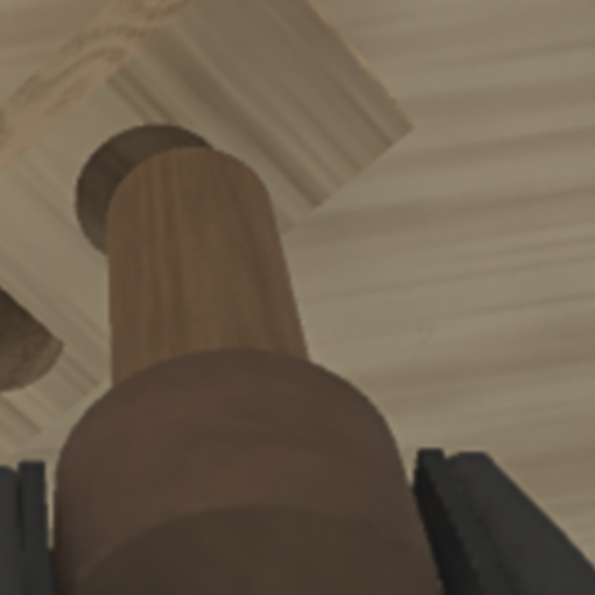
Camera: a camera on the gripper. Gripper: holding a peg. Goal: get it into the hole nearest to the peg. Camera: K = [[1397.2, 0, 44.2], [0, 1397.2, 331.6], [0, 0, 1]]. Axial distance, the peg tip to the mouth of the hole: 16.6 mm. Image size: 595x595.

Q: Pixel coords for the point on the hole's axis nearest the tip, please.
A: [168, 255]
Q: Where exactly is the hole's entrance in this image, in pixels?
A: [152, 198]
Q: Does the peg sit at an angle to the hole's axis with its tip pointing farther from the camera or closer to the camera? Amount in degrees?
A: Closer, 1°
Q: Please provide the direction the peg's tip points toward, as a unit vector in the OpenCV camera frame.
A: [0.02, -0.54, 0.84]
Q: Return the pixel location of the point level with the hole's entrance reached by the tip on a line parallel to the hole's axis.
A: [172, 167]
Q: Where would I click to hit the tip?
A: [189, 222]
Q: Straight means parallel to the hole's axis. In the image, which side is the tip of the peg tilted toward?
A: Right
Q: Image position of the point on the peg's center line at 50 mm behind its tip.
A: [225, 489]
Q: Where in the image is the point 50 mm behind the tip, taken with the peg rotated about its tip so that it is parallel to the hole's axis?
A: [266, 468]
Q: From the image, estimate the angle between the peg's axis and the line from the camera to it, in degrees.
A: 28°
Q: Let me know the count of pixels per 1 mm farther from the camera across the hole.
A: 7.0
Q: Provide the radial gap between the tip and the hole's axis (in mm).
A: 4.8 mm
